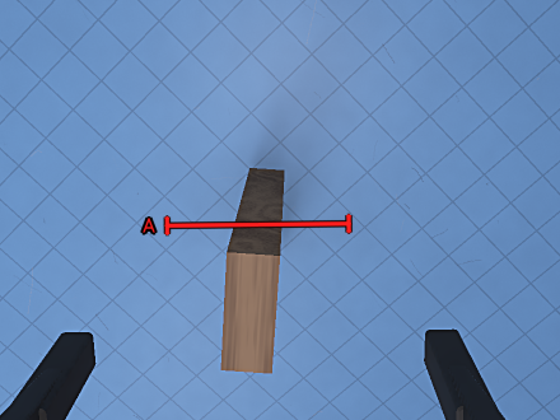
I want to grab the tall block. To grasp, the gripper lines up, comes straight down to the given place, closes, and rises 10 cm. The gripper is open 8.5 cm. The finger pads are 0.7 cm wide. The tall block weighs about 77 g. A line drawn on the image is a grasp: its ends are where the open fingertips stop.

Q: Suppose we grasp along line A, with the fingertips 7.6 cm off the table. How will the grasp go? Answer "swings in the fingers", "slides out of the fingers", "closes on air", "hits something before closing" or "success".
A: success
